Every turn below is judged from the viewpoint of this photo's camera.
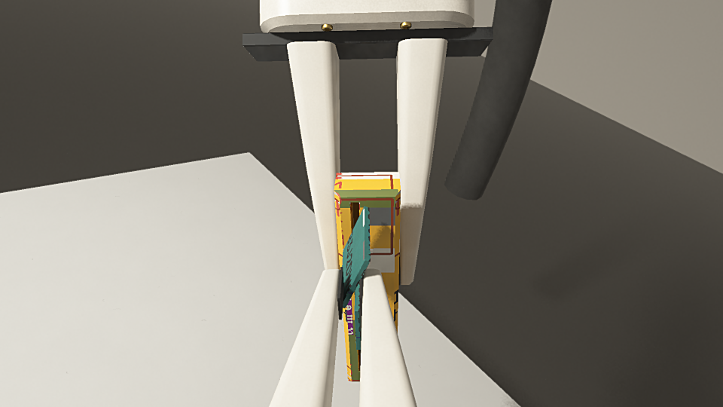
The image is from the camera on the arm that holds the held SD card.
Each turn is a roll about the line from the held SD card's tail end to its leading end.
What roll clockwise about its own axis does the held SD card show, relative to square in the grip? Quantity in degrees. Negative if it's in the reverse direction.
23.2
